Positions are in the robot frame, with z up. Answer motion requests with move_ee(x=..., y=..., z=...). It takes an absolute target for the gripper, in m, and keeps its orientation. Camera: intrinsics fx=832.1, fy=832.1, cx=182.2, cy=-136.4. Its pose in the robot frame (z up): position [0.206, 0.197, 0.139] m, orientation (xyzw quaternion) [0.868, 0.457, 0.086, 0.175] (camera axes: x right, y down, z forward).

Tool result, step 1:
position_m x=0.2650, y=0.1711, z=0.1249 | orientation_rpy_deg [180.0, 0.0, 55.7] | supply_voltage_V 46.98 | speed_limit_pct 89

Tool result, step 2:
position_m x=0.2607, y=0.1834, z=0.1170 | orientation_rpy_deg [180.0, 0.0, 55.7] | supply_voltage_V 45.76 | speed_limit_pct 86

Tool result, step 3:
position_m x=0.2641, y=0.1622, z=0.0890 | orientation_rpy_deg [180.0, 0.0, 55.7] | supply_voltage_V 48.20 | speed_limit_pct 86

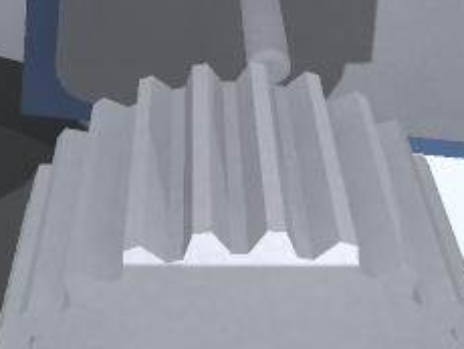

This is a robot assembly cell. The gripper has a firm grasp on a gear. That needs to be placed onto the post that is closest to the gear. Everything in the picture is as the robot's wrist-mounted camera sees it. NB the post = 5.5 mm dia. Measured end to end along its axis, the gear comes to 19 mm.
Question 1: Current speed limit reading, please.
86%

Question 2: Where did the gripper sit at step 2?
x=0.2607, y=0.1834, z=0.1170
